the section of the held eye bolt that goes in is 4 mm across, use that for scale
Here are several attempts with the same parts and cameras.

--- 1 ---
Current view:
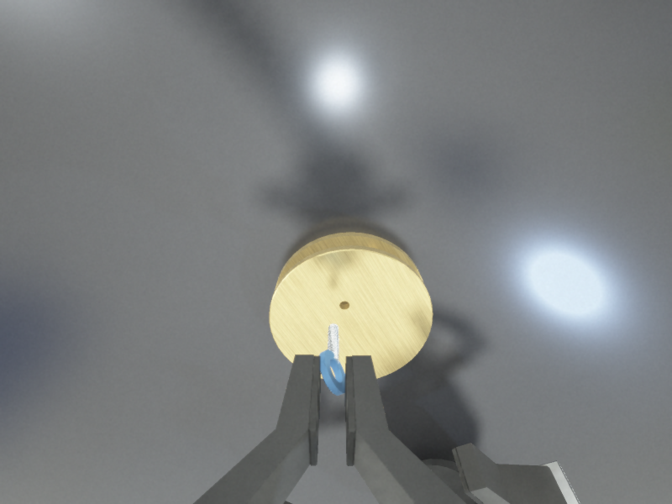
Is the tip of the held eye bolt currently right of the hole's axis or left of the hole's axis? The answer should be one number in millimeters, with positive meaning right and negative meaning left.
-4.5
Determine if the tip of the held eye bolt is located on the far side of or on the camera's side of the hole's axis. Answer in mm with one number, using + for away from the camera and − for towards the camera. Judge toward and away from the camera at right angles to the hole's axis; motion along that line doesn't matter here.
-0.4
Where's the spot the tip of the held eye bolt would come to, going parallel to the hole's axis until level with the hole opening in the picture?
(333, 304)
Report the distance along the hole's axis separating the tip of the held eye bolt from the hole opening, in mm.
15.4 mm

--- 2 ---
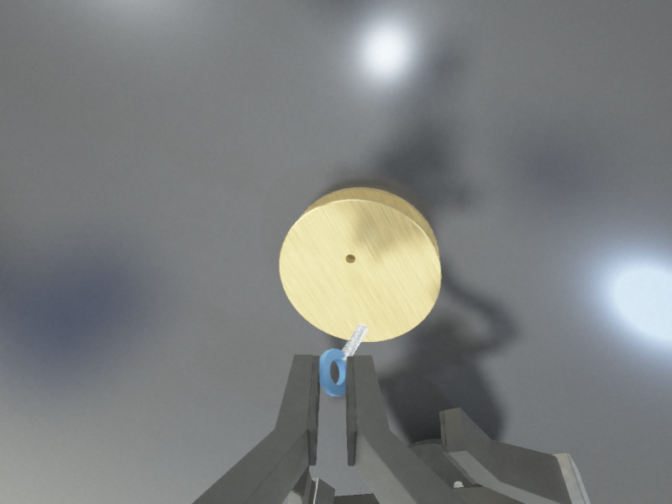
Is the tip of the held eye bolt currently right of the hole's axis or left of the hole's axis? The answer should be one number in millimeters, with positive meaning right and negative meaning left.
12.1
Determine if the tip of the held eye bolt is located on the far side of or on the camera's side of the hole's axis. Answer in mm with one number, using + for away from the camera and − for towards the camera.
12.5
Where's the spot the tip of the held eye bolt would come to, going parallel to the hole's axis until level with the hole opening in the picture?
(370, 290)
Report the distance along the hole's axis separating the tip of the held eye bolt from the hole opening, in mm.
26.1 mm

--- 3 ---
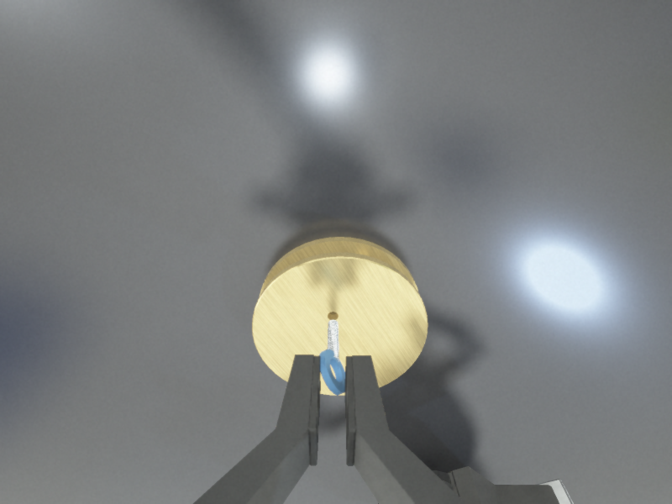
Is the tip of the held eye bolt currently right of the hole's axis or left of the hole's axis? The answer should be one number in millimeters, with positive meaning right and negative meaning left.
0.1
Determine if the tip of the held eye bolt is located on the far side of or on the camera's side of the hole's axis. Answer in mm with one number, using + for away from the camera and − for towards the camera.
0.0
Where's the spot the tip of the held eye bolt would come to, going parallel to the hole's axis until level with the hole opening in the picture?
(333, 316)
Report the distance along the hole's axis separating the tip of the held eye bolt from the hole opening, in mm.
4.6 mm

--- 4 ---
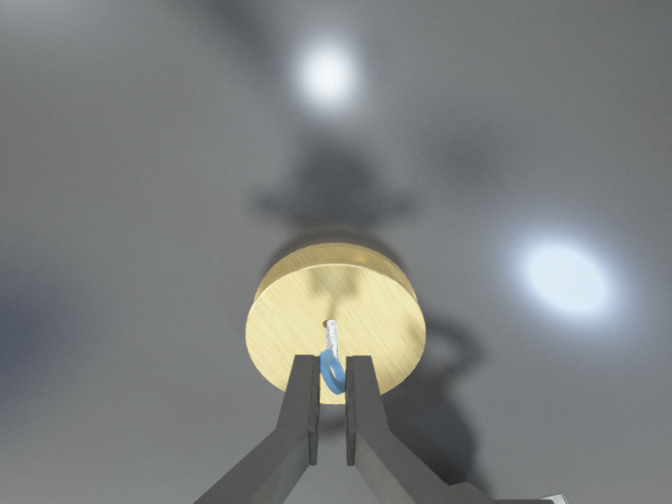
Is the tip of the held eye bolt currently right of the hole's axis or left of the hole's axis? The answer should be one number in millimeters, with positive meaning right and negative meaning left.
1.2
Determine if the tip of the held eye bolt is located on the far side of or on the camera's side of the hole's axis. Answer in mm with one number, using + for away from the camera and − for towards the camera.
-0.4
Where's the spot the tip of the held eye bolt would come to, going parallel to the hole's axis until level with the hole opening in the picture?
(331, 323)
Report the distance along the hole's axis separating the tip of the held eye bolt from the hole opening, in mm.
0.2 mm

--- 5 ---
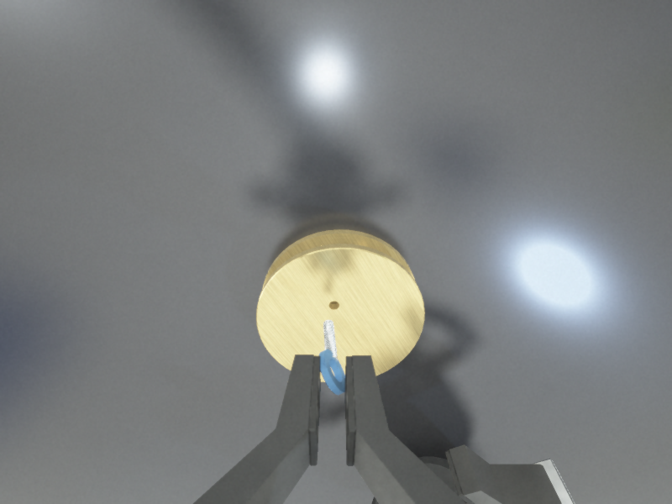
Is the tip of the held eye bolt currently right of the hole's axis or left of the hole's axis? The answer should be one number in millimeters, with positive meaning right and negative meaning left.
-2.4
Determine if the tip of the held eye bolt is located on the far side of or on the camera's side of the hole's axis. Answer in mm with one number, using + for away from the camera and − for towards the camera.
0.2
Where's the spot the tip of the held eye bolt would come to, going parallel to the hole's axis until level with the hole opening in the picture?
(328, 305)
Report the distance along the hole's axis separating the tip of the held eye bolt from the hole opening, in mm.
11.4 mm

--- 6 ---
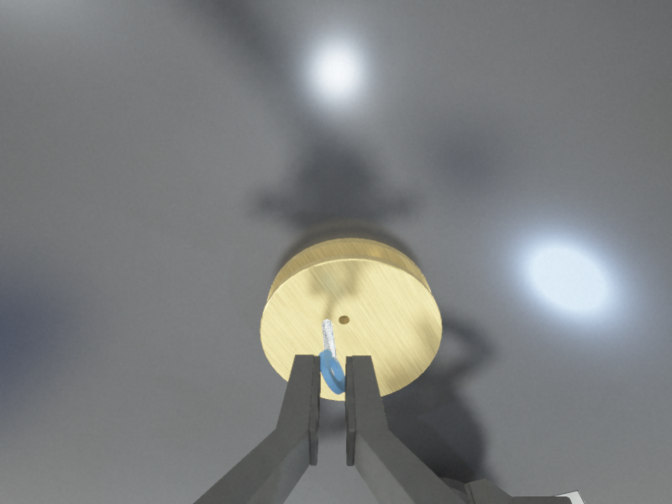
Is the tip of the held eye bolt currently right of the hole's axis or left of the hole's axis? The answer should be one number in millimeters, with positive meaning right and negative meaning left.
-6.4
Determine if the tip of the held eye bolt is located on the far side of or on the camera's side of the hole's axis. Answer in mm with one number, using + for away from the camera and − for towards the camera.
1.3
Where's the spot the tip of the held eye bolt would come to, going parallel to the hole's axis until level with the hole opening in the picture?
(326, 322)
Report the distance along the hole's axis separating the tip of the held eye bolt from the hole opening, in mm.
0.3 mm

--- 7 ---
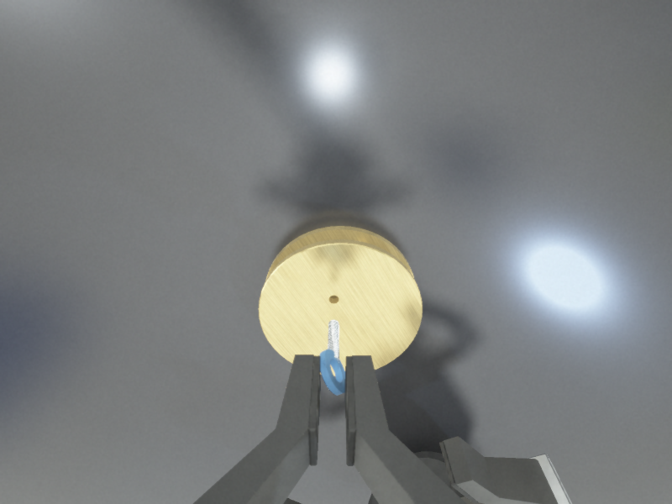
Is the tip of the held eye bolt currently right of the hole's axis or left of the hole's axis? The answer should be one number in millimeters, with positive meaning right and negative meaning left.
0.0
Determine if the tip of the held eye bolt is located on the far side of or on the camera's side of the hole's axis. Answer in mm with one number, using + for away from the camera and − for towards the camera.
0.0
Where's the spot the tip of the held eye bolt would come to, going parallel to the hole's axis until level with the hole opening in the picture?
(333, 299)
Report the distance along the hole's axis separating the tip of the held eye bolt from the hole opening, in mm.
16.0 mm

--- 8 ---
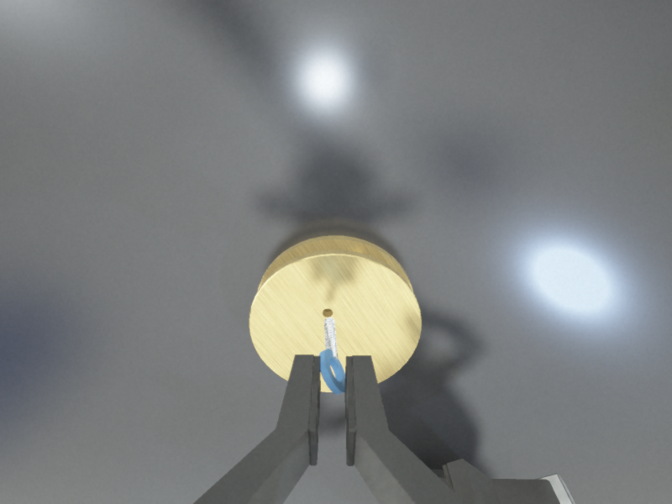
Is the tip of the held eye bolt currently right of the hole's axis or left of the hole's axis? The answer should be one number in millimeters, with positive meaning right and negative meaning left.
0.7
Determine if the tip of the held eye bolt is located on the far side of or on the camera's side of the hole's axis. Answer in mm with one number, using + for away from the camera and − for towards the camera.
-1.7
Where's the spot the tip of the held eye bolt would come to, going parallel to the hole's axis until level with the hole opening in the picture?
(329, 309)
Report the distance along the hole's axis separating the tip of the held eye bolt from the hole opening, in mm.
7.5 mm
